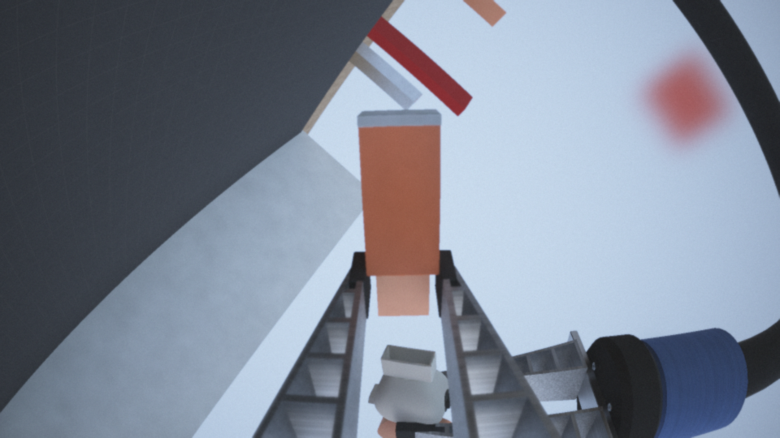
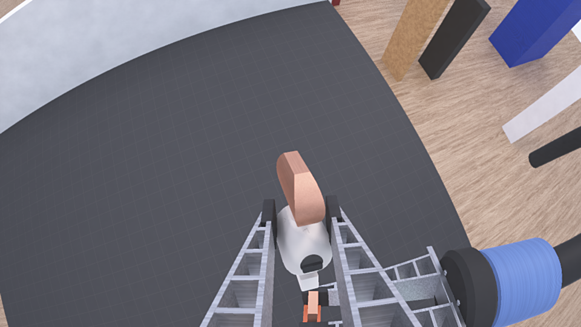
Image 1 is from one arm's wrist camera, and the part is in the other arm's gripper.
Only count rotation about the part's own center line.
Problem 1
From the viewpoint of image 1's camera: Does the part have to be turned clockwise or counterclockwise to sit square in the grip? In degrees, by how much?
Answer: Counterclockwise, 13 degrees
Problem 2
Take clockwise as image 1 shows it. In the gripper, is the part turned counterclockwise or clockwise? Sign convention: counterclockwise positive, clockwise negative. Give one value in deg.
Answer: -13
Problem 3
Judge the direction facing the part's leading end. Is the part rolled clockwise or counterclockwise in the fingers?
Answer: Clockwise
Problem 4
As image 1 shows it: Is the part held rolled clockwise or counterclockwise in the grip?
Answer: Clockwise
